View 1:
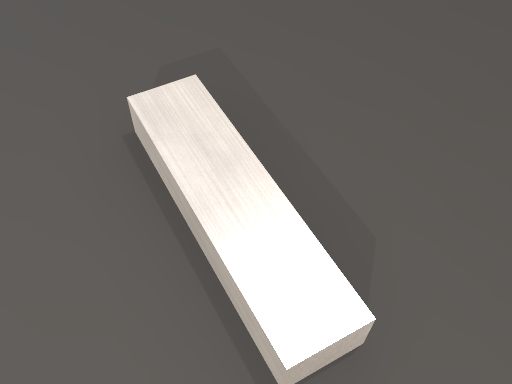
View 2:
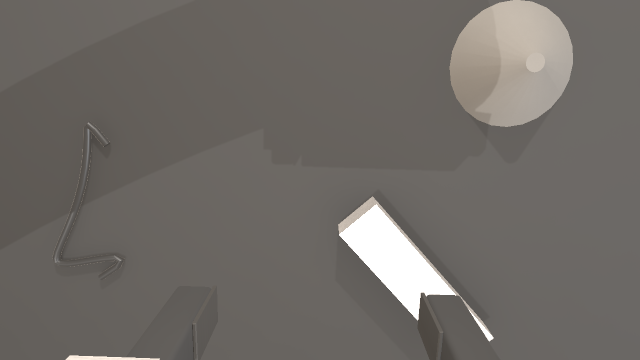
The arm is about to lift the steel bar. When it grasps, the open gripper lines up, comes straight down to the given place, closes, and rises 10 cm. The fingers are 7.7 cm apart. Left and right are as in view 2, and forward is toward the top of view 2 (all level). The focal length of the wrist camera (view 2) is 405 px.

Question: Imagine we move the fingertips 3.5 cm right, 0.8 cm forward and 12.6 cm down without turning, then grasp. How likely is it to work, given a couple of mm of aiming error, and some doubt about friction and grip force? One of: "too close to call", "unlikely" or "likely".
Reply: unlikely

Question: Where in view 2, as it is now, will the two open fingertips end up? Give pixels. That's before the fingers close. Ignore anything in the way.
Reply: (316, 197) and (429, 200)

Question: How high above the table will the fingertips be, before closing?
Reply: 0.9 cm

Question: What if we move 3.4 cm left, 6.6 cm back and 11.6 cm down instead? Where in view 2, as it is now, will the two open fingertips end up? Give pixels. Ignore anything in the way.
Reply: (217, 303) and (327, 307)

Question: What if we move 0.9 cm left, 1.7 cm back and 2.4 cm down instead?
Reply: (213, 309) and (383, 315)

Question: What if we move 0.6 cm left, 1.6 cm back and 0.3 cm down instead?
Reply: (206, 335) and (399, 342)

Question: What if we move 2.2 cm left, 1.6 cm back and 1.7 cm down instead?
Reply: (179, 316) and (356, 322)

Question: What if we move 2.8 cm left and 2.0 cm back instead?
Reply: (149, 348) and (344, 354)

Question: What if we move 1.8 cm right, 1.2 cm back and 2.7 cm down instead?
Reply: (274, 296) and (444, 302)
